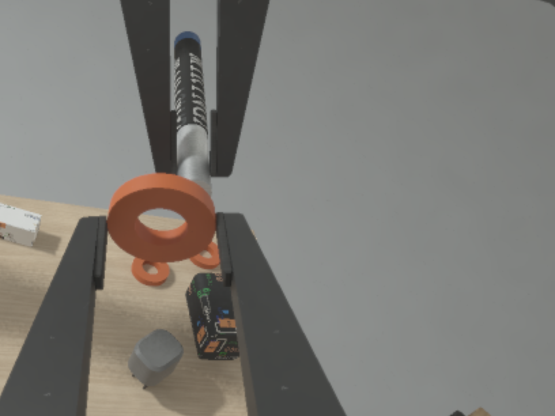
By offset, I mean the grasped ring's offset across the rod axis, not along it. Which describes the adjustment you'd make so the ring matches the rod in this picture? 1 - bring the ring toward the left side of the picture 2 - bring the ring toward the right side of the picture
2
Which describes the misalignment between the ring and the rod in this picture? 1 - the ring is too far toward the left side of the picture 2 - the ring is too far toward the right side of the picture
1
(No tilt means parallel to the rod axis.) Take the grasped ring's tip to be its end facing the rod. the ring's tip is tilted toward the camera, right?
yes
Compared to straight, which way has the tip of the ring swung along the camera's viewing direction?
Toward the camera
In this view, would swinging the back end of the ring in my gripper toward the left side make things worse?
Yes
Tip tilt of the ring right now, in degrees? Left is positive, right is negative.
-3°
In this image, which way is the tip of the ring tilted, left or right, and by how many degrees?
Right, 3 degrees
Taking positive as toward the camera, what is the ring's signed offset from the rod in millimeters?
+16.2 mm
